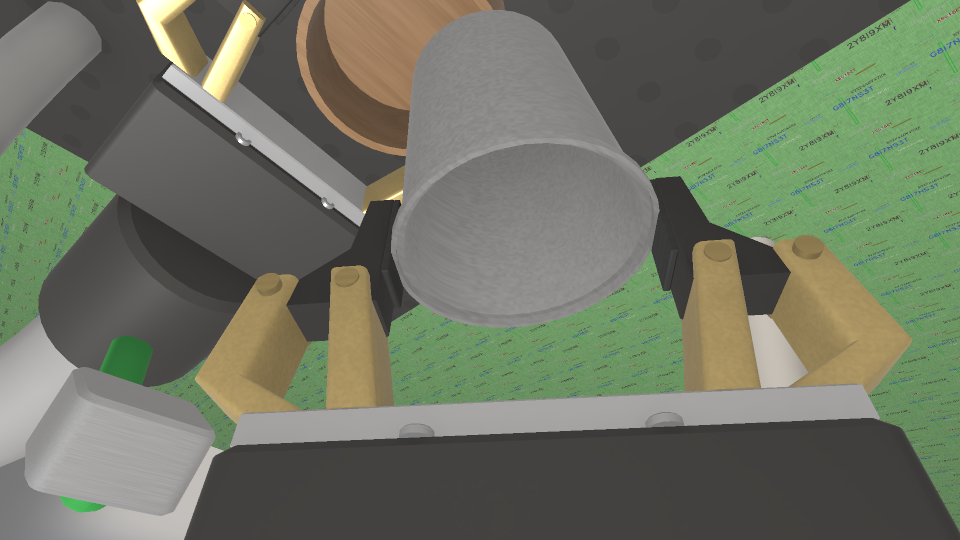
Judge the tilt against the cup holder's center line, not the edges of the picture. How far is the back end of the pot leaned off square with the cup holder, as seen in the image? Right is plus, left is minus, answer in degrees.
7°
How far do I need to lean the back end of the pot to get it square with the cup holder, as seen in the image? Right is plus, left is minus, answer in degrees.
-7°
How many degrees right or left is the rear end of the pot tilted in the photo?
7° right.
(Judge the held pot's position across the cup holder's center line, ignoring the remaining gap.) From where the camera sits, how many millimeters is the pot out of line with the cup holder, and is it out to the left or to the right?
25.0 mm, to the right
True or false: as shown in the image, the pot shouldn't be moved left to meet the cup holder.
False
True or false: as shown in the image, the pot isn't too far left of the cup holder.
True
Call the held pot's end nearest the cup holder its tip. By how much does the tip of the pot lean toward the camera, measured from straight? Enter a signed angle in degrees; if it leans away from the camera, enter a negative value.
3°
